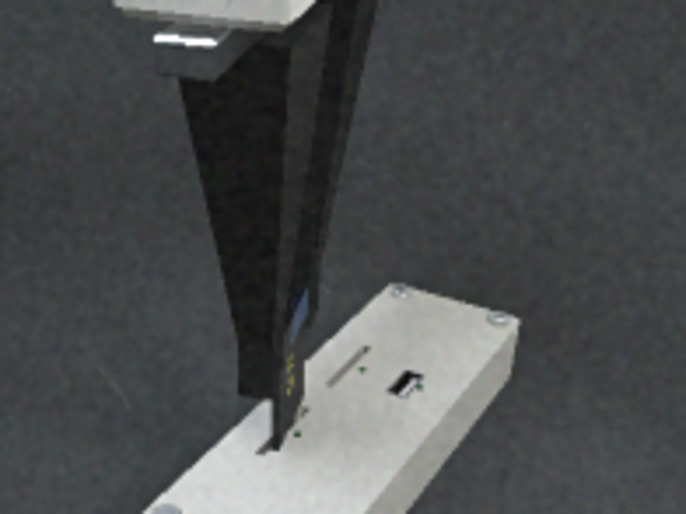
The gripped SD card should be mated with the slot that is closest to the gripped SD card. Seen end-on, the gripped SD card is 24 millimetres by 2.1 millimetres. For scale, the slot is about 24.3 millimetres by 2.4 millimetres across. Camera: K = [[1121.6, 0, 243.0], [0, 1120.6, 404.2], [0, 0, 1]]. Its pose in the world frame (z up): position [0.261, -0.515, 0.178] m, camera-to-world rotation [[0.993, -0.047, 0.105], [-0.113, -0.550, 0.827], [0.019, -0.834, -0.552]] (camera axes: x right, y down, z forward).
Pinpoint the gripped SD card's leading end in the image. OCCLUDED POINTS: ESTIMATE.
(287, 423)
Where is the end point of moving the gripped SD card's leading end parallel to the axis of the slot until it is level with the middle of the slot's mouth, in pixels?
(287, 425)
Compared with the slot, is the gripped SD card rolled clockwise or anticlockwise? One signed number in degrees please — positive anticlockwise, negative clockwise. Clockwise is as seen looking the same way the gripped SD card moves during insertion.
+14
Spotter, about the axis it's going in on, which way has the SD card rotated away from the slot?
Counterclockwise
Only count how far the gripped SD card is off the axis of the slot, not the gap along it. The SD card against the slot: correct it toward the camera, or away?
toward the camera
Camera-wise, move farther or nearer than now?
Nearer
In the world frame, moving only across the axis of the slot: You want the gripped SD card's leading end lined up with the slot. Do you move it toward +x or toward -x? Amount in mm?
1.4 mm -x
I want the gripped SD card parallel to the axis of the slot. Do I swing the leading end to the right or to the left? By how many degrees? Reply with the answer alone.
1 deg left
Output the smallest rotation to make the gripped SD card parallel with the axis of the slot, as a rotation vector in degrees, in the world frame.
[-2, 1, 0]
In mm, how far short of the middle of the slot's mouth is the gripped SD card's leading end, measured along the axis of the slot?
0.7 mm
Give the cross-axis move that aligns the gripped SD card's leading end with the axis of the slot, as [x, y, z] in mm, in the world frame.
[-1.4, -2.1, 0.0]
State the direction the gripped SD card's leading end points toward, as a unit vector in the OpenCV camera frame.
[0.00, 0.81, 0.58]
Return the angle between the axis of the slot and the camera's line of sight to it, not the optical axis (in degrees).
55
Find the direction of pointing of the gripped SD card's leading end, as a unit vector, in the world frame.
[0.02, 0.04, -1.00]
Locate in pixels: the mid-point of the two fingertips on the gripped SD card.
(279, 351)
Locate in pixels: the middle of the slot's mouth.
(283, 430)
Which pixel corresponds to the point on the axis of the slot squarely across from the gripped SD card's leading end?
(283, 428)
